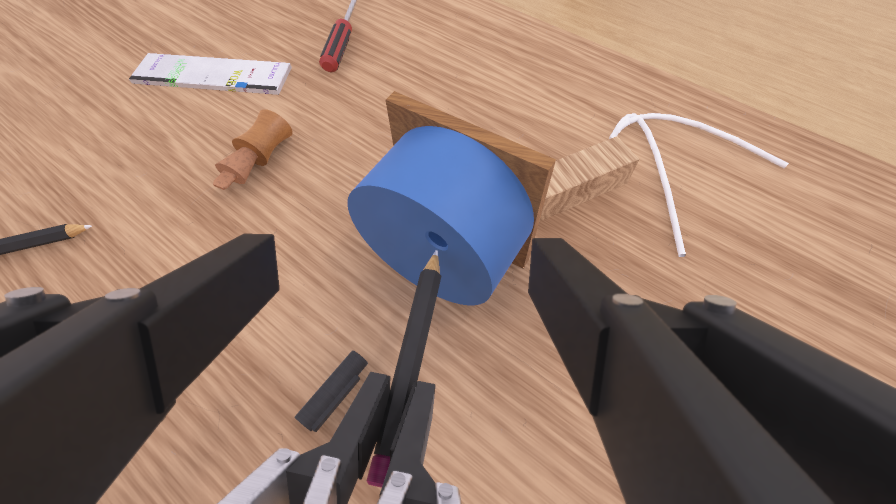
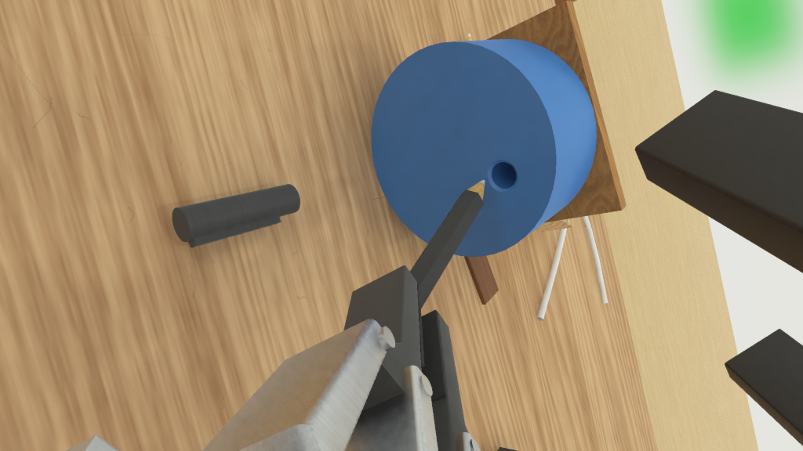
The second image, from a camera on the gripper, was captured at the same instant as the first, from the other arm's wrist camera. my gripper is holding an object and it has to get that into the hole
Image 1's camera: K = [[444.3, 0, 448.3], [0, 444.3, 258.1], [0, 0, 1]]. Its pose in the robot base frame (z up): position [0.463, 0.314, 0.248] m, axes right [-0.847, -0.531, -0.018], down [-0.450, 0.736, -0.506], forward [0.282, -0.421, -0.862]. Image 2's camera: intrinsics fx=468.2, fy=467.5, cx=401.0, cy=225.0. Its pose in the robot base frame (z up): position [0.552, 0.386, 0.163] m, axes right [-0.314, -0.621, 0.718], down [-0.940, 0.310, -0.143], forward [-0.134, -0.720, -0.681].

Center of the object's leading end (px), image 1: (436, 250)
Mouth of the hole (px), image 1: (436, 241)
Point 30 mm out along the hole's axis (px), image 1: (400, 288)
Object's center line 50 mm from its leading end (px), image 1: (413, 345)
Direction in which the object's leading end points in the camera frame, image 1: [0.19, -0.85, 0.50]
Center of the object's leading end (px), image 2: (483, 180)
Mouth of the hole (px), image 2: (502, 176)
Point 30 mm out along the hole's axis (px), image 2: (462, 195)
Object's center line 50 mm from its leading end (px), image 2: (432, 262)
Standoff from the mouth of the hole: 0.3 mm
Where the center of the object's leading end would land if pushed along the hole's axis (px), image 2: (484, 180)
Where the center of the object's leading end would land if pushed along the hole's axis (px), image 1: (437, 250)

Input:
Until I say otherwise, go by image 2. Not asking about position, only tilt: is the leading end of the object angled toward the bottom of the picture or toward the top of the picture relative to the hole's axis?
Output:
Up

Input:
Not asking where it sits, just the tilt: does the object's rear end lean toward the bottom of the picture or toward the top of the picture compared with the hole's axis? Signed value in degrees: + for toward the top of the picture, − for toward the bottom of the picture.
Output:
-20.7

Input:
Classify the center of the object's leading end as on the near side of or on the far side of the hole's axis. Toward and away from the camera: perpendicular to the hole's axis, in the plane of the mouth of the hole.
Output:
Far side

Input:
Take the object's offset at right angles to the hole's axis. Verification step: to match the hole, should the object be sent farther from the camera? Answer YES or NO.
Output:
NO
